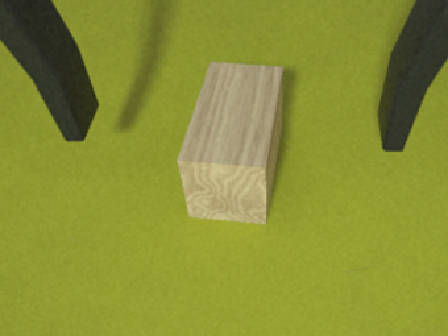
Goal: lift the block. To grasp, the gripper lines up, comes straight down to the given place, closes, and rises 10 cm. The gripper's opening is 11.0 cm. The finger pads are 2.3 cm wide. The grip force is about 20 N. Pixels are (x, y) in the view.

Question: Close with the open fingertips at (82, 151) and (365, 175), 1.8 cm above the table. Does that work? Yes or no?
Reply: Yes
